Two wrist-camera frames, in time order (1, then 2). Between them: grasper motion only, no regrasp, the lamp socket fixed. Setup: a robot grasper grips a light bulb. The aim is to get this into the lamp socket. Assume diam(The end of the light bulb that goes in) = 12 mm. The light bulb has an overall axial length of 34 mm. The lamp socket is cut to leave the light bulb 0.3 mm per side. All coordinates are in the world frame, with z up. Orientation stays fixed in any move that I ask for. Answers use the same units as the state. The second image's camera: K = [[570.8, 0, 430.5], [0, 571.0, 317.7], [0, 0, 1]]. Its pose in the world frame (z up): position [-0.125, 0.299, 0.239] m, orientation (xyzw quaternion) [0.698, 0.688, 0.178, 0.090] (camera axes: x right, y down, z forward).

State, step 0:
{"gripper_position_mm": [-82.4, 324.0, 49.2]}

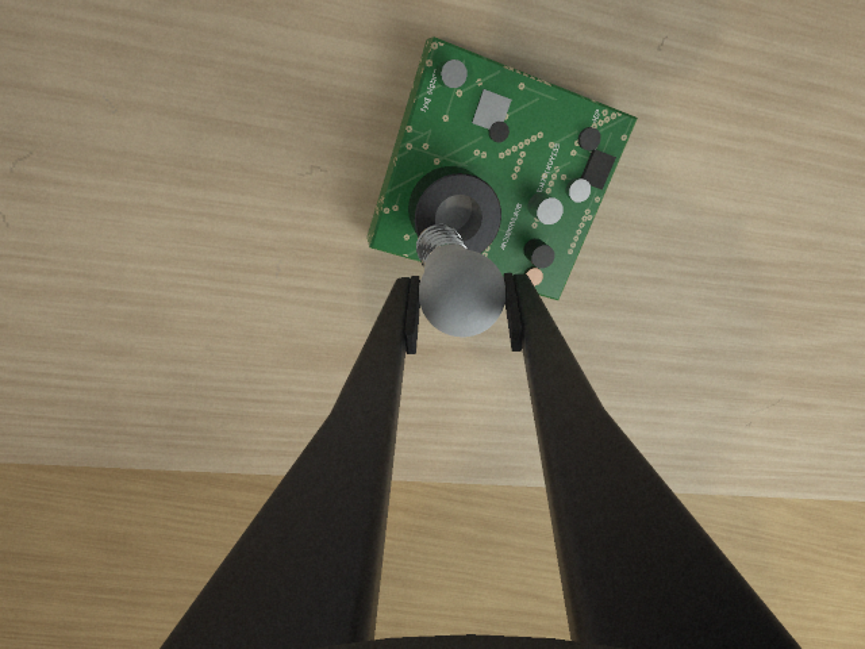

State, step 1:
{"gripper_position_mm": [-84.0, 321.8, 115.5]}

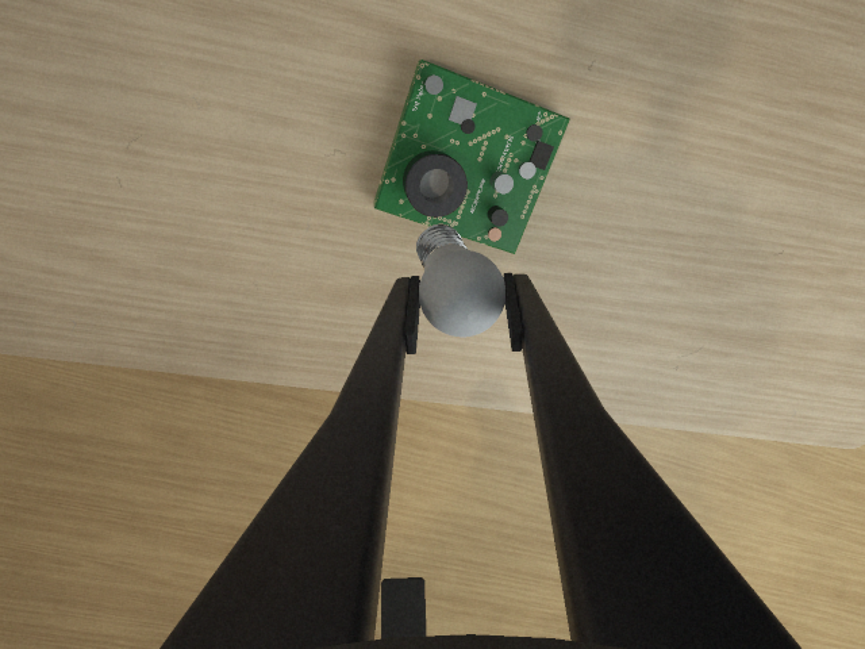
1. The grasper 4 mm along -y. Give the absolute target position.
[-84.0, 317.8, 115.5]
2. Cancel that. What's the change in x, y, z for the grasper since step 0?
[-1.6, -2.2, 66.3]
